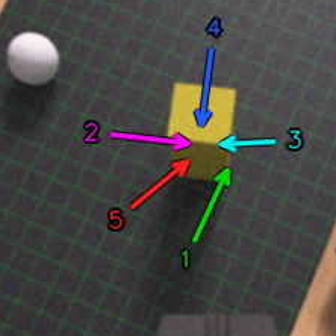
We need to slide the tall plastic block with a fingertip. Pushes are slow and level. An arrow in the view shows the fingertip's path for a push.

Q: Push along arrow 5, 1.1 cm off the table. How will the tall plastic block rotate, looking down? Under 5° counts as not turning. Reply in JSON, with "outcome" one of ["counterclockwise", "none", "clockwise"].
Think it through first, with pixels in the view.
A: The push goes from (132, 206) to (186, 162).
In the view, it goes mostly right.
The center of mass is at (203, 137). Projected to the push's height, it's at (204, 151).
The push's line passes through the center of mass.
Pushing right, through the center of mass, slides it with almost no turn.
Answer: {"outcome": "none"}
